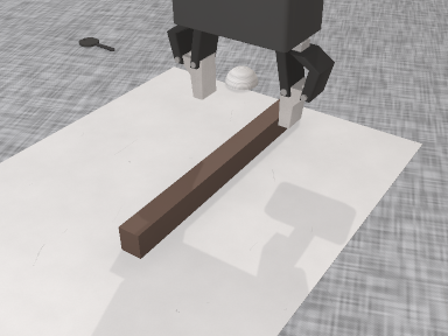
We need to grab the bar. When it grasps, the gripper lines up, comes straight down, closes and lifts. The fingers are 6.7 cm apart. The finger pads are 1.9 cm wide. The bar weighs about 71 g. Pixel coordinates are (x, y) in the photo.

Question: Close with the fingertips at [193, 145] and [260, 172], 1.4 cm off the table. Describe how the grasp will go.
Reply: It's held firmly, and lifts cleanly.
